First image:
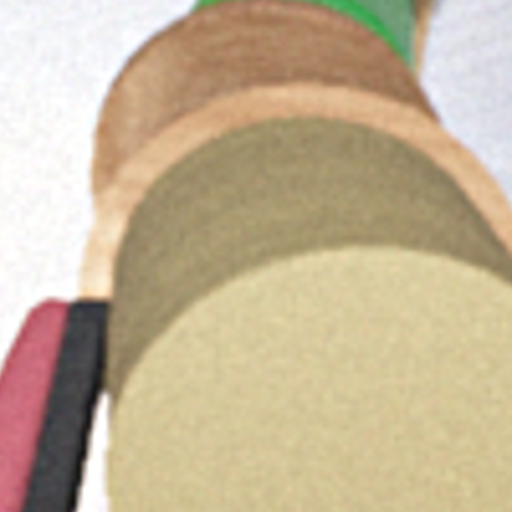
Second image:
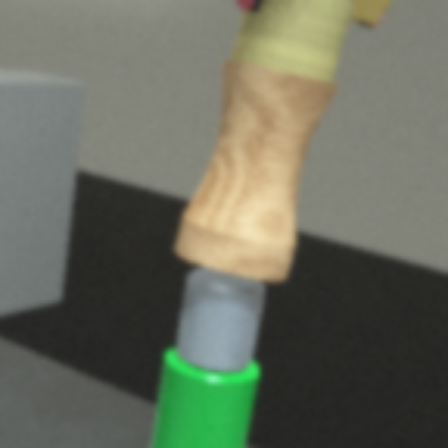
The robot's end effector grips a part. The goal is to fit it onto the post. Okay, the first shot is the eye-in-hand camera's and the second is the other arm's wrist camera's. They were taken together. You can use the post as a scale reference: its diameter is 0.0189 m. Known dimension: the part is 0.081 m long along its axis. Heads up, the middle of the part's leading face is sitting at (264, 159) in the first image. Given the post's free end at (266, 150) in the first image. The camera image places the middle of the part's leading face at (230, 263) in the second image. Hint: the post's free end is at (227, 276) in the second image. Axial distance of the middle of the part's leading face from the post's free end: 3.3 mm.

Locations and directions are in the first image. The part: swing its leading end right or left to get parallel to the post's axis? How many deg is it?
Right, 6.6°
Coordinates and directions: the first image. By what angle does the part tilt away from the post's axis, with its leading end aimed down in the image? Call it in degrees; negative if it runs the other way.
0.4
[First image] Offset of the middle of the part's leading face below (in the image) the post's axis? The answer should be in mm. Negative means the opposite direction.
0.1
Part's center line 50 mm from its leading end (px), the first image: (312, 316)
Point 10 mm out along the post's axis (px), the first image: (258, 174)
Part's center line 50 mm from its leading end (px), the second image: (287, 49)
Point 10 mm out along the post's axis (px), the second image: (234, 236)
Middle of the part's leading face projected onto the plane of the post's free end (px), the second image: (227, 277)
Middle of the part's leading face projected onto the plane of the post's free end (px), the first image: (266, 151)
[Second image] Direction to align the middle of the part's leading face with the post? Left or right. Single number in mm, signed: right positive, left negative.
-0.1
